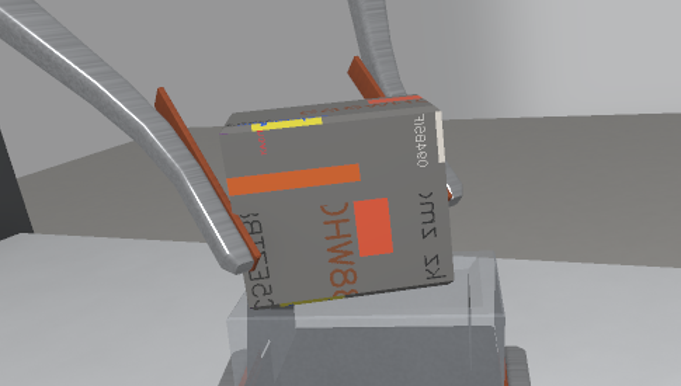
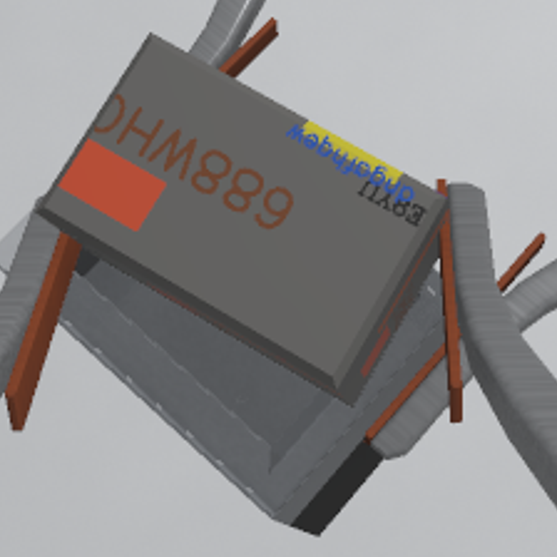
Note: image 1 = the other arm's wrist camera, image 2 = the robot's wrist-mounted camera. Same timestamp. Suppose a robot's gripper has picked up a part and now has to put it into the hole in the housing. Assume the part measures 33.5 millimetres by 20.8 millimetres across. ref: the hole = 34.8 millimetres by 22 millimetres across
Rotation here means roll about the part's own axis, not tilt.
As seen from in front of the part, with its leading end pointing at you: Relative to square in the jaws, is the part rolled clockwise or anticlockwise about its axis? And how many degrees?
31.1° anticlockwise
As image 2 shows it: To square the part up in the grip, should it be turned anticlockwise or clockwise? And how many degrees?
31.1° anticlockwise
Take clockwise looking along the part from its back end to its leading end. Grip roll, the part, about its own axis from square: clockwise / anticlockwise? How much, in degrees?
31.1° clockwise
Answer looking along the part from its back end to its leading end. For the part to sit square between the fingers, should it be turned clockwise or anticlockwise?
Anticlockwise
